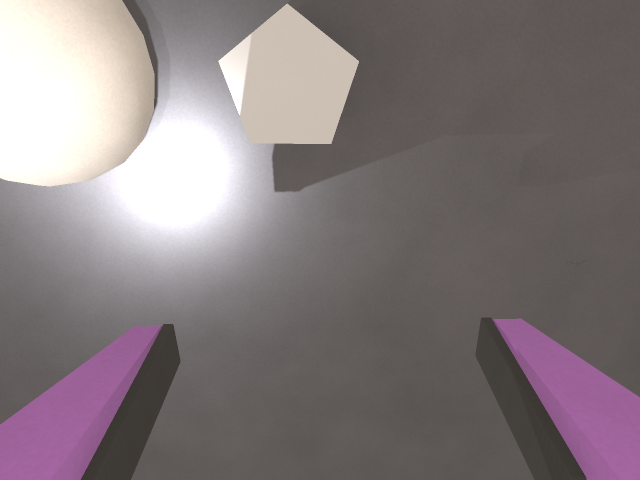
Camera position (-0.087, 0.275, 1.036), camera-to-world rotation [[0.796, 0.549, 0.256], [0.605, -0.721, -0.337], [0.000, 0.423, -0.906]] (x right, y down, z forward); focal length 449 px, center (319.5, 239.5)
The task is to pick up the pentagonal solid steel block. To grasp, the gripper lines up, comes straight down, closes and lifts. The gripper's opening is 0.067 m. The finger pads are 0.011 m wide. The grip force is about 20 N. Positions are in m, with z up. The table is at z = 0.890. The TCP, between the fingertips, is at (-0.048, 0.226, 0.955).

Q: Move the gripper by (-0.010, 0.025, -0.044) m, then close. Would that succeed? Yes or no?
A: No

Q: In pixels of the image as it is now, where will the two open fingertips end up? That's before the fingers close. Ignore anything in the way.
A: (233, 173) and (466, 168)

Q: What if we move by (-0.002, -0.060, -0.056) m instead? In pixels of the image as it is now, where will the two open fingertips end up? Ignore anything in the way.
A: (136, 347) and (312, 344)

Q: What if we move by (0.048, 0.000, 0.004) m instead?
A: (346, 451) and (624, 446)

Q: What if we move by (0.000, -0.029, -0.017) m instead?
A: (143, 371) and (383, 366)

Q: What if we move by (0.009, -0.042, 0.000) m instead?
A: (126, 463) and (383, 459)
